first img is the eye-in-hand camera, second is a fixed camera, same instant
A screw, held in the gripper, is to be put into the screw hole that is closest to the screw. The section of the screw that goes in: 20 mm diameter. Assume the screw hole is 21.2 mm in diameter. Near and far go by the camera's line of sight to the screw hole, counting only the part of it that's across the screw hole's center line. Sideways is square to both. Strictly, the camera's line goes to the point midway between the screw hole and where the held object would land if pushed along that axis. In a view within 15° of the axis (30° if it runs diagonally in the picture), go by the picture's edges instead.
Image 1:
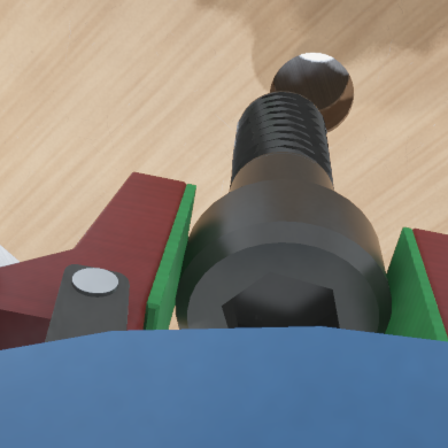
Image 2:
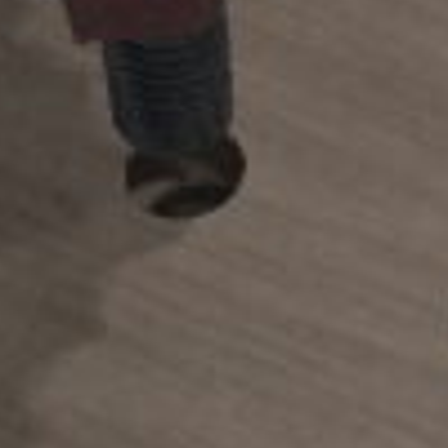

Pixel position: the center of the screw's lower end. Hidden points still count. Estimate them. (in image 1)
[281, 132]
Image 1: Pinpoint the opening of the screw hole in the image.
[311, 96]
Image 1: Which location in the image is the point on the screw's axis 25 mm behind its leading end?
[281, 187]
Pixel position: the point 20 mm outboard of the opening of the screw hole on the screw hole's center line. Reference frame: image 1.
[312, 121]
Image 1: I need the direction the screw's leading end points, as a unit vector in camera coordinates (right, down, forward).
[0.05, -0.59, 0.81]
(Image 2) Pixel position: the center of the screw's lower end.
[173, 113]
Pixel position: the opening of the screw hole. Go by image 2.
[184, 169]
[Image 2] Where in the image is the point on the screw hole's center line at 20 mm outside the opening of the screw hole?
[167, 106]
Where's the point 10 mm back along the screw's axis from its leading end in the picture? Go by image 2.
[169, 76]
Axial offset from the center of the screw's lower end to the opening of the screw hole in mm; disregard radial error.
27.3 mm
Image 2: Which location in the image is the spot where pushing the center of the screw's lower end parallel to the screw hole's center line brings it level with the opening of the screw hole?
[196, 199]
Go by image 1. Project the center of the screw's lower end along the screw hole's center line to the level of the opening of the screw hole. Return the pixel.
[284, 96]
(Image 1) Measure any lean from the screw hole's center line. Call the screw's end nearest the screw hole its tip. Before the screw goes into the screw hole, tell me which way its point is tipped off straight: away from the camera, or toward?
Toward
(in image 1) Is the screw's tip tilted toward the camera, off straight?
Yes.
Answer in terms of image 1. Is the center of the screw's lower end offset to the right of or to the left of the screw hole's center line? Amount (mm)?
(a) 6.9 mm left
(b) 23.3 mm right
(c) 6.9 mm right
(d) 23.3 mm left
a
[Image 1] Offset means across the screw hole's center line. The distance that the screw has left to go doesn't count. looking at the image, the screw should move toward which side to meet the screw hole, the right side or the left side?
the right side
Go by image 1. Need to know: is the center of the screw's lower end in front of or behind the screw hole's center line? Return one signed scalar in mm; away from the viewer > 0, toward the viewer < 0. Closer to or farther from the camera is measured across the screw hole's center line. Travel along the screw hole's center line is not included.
+0.2
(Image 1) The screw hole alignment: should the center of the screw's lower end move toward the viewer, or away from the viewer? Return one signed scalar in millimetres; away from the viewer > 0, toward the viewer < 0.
-0.2
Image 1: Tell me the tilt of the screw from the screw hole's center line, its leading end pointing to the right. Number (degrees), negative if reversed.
-2
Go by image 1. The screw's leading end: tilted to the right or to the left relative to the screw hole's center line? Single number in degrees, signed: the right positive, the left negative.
-2
